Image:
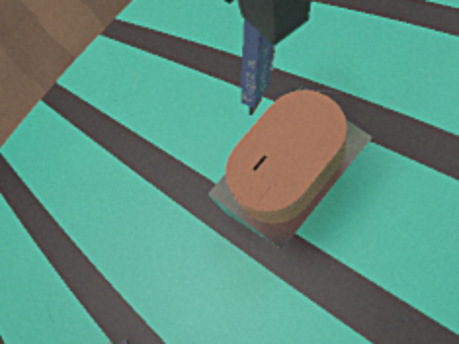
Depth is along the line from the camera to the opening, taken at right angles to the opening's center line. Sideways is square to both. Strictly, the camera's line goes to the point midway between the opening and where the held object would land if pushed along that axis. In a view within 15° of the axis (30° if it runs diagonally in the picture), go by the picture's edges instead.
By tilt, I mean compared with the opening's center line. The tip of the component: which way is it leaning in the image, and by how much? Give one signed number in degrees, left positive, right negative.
12°

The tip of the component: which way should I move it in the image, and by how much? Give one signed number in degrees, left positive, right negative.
-12°

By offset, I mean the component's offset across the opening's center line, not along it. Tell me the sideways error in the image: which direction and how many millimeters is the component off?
Right, 2.8 mm

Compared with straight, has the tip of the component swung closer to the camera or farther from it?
closer

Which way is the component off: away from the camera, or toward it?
toward
